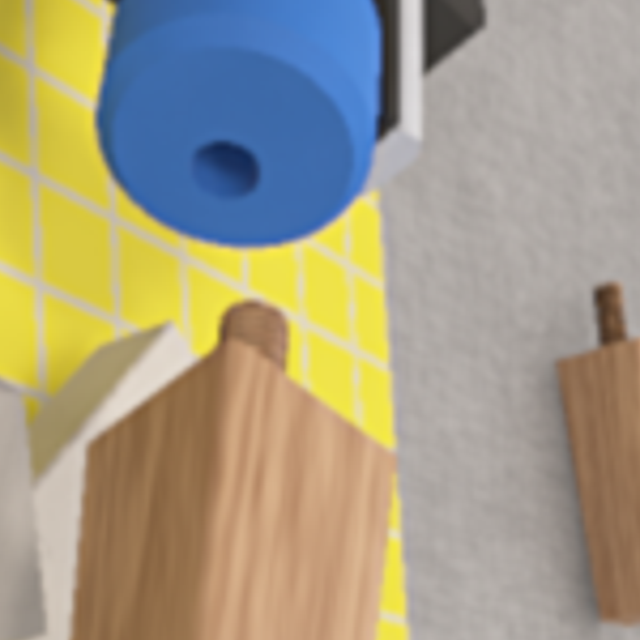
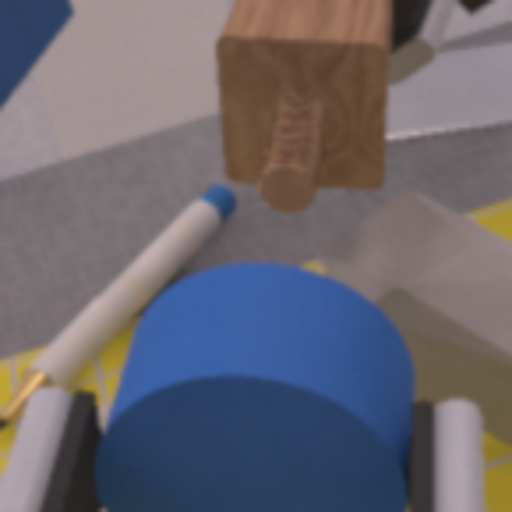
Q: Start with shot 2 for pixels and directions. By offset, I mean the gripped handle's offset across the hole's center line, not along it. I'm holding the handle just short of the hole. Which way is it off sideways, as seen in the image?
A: Left.
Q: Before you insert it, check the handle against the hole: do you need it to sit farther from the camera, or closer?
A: Farther
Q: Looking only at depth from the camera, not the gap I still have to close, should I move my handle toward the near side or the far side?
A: Toward the far side.
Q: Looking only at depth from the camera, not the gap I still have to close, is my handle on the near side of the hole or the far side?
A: It's on the near side.
